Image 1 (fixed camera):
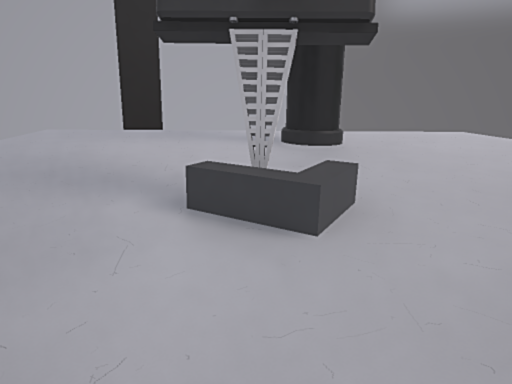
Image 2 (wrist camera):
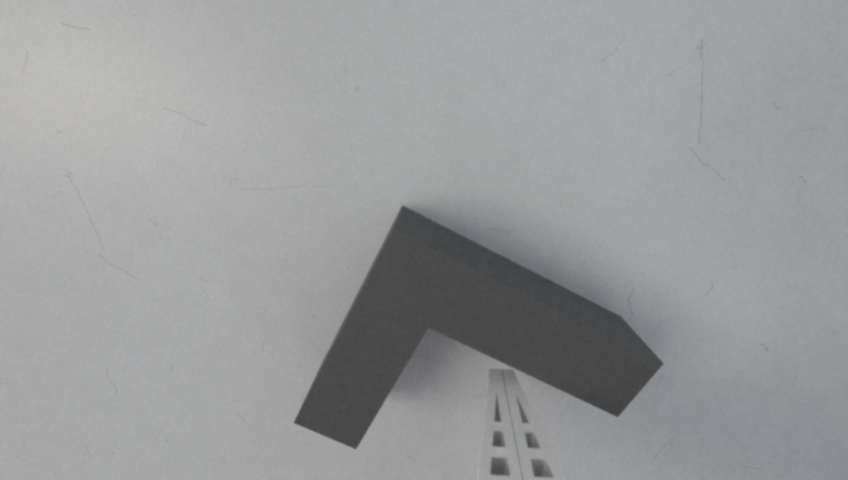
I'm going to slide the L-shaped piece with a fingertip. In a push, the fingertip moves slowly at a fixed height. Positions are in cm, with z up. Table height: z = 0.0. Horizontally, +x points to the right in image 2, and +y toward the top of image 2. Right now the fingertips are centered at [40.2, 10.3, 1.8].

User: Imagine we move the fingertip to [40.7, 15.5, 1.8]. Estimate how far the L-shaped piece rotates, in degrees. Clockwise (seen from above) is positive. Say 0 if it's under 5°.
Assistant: -50
